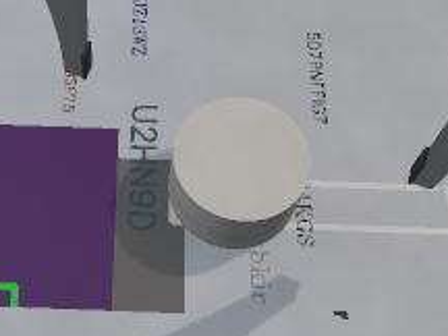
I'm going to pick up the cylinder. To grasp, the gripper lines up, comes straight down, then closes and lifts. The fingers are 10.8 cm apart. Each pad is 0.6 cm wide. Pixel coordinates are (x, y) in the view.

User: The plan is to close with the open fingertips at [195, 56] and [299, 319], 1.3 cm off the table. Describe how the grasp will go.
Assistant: It's held firmly, and lifts cleanly.
